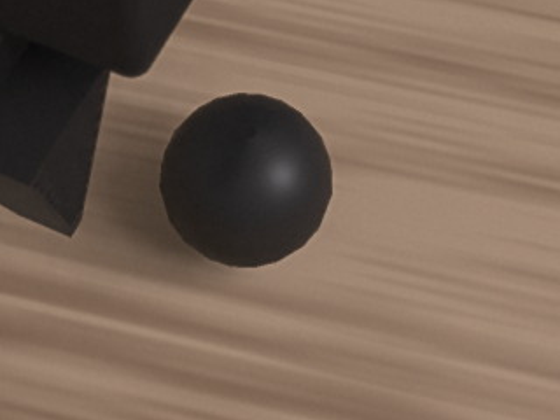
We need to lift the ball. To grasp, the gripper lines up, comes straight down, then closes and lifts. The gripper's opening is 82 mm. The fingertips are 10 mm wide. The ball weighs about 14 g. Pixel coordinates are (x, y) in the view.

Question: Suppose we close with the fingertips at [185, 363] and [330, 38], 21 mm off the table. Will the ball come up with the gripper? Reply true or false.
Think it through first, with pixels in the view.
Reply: Way in: clear.
The fingers overlap it by 14 mm from their tips.
Width at the pads: 34 mm
Once gripped, the pads press on it about 10° from head-on.
Weight: about 14 g
Center of mass: [246, 181], 4 mm horizontally from the middle of where it's gripped
The pads can hold that.
Answer: true
